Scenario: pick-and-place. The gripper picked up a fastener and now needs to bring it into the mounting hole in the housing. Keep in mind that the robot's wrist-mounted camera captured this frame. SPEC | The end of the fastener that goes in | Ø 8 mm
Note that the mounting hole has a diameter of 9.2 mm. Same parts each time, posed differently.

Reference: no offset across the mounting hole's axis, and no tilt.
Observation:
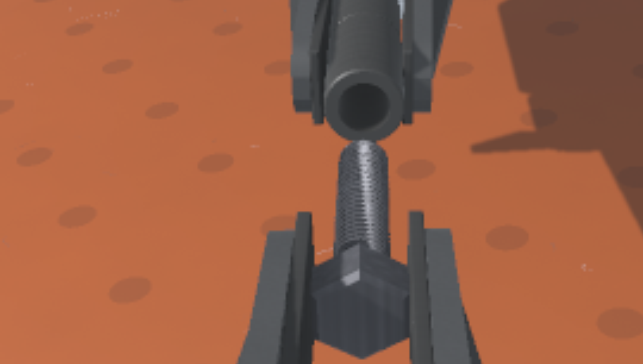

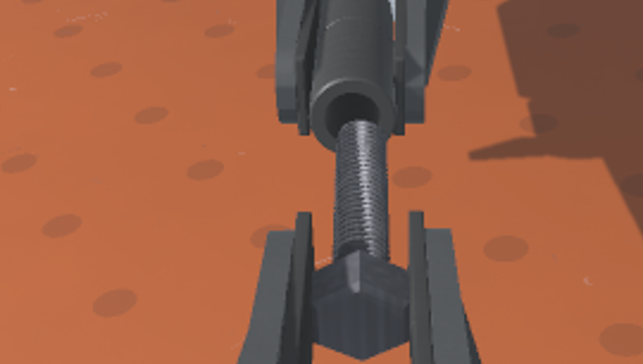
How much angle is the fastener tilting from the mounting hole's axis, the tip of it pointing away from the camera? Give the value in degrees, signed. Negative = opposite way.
-7
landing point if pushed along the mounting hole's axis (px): (361,119)

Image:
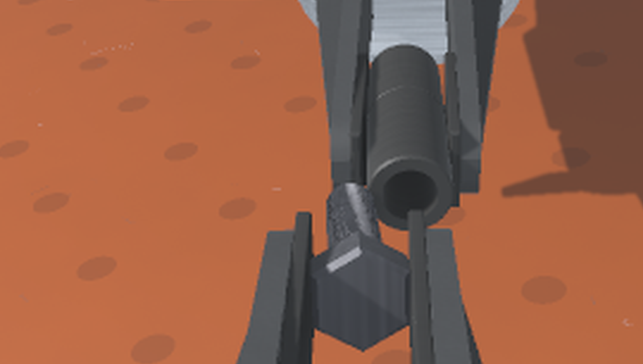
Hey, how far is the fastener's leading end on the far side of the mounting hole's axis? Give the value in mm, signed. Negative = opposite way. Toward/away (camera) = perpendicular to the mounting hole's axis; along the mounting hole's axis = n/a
1
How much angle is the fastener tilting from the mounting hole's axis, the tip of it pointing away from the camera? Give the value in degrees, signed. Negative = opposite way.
14
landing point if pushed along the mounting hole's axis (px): (350,202)

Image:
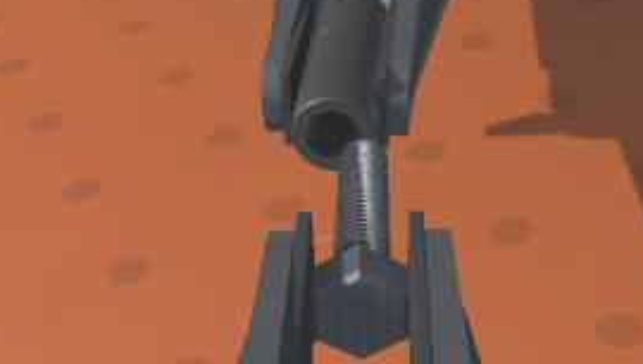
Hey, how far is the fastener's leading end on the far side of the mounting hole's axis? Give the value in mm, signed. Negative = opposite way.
-2
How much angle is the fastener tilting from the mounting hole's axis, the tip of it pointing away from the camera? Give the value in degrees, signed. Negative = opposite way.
4
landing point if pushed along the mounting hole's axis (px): (367,130)

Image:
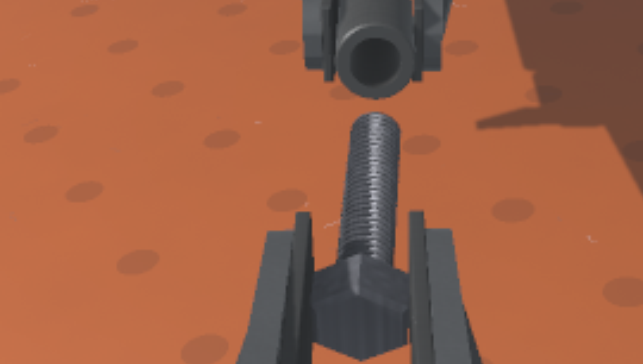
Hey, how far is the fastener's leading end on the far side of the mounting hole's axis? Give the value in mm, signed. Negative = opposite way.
0
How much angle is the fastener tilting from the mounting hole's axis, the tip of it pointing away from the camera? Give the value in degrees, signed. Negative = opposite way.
-10
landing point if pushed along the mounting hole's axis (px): (375,64)

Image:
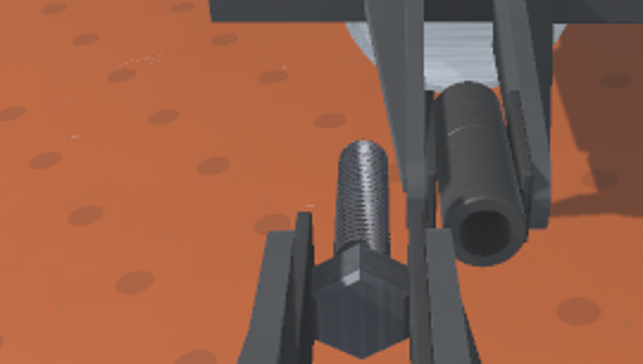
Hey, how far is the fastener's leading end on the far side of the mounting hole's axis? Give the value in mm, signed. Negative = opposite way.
-16
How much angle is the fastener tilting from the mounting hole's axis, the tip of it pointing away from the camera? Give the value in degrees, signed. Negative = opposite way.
0
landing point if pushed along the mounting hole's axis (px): (363,157)
